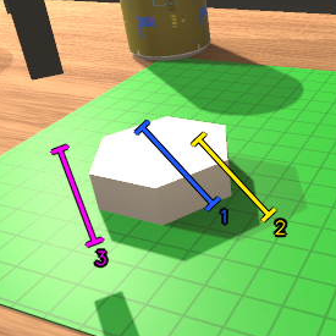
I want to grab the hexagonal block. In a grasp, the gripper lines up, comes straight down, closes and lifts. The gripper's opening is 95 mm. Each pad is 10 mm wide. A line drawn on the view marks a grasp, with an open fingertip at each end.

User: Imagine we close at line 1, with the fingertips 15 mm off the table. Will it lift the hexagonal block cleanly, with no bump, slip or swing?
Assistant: Yes
